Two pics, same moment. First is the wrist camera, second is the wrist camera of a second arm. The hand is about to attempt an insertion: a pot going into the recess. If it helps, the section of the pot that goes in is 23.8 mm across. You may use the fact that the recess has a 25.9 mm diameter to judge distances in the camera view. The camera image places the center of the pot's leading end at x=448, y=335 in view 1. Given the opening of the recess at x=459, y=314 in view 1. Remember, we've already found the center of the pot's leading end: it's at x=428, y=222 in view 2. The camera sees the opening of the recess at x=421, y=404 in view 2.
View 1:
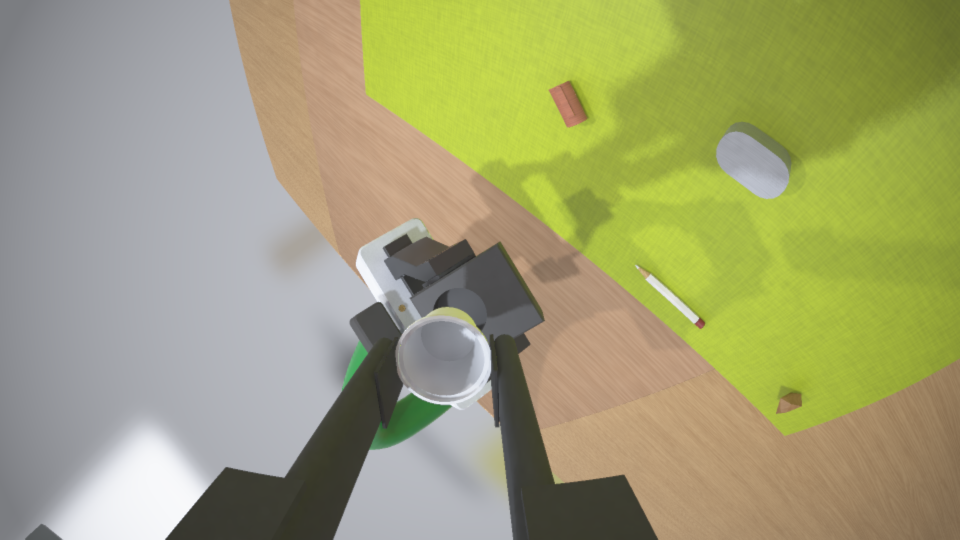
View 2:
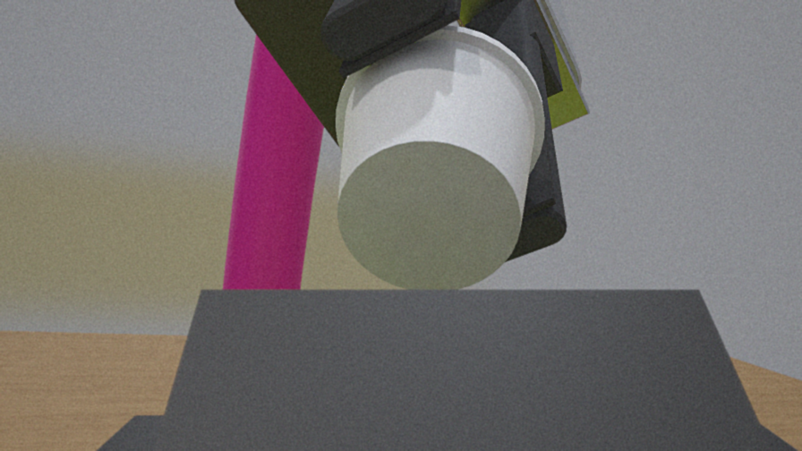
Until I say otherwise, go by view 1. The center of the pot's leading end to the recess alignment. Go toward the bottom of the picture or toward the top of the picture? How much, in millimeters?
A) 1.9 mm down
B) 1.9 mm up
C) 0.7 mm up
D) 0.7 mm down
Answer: B

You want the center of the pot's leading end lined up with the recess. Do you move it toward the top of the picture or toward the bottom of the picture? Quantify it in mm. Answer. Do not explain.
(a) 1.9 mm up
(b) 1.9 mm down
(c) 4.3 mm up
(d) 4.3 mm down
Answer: a

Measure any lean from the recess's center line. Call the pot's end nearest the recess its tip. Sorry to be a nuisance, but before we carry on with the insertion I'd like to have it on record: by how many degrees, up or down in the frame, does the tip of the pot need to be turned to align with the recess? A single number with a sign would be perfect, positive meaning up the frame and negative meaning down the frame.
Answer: -3°

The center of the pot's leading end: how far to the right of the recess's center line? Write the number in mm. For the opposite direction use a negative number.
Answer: -0.3
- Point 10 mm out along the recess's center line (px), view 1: x=456, y=320
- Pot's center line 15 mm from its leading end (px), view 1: x=445, y=349
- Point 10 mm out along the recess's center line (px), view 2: x=419, y=330
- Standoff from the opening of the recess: 27.8 mm
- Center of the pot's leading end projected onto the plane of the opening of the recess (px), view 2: x=436, y=396
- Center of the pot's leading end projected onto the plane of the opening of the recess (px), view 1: x=458, y=318
